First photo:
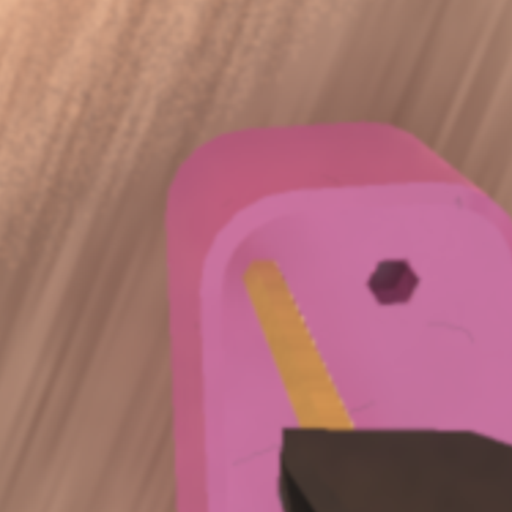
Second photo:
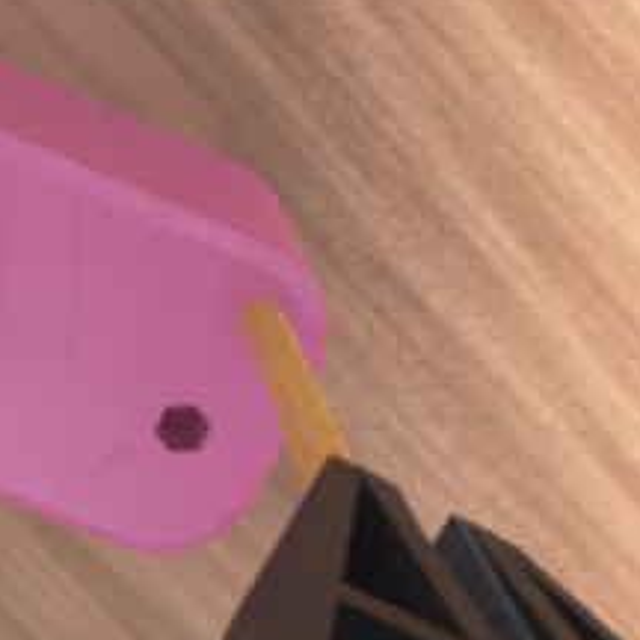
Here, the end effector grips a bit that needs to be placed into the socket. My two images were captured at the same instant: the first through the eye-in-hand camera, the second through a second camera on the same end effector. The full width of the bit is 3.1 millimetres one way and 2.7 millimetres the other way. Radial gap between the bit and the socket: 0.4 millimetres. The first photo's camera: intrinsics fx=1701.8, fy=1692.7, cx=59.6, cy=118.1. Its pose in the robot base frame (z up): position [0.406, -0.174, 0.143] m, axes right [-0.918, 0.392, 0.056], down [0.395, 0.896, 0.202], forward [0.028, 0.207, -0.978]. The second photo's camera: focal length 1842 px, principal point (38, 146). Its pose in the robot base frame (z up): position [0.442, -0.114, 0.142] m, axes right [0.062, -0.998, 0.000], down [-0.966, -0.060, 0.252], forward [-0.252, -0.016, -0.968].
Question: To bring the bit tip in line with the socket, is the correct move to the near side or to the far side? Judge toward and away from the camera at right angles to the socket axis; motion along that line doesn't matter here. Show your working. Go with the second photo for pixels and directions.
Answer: The second photo: leading end at (260, 315), socket at (183, 429)
The first photo: leading end at (262, 276), socket at (393, 282)
Let g be the gap along the axis, d the offset away from the second photo's camera, and s the offset to the right in the second photo
s ≈ 7.1 mm
In the second photo it looks -6.7 mm out along the axis: 0.4 g + 0.91 d - 0.06 s = -6.7
In the first photo it looks -7.1 mm across the axis (right is positive): 1.0 d - 0.03 s = -7.1
Solving: g = 0.0 mm, d = -6.9 mm
So: far side

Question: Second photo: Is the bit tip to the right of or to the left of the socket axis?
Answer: right

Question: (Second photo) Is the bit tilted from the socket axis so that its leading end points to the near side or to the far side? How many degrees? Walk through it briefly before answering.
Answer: Leading end at (260, 315)
20 mm back along its center line: (305, 420)
If it were straight, that would be at (300, 434)
The difference has a component of 12.3 px to the near side
At about 16.02 px/mm, that's 12.3 / 16.02 = 0.8 mm
Its tail end leans asin(0.8 / 20) = 2° that way, so its leading end points to the far side
So: 2 degrees to the far side

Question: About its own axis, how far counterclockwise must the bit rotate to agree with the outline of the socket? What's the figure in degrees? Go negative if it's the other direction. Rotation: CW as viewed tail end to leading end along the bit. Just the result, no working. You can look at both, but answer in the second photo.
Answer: 4

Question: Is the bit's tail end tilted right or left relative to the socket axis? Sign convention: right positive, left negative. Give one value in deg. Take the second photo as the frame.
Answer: 1

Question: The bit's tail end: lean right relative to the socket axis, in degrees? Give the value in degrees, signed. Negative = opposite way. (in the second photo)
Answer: 1
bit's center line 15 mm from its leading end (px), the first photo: (292, 345)
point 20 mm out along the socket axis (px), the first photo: (472, 376)
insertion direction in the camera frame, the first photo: [-0.06, -0.20, 0.98]
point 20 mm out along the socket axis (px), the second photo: (208, 566)
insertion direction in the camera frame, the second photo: [0.00, -0.25, 0.97]
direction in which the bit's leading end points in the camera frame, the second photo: [-0.01, -0.21, 0.98]
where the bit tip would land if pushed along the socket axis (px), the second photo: (259, 314)
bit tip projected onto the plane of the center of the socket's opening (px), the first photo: (262, 275)

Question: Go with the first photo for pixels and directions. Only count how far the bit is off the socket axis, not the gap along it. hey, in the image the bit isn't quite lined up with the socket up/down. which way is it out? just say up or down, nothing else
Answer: up

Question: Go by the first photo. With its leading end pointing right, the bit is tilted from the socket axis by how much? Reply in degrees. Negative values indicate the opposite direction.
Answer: 3

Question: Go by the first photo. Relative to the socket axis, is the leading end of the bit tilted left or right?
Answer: right
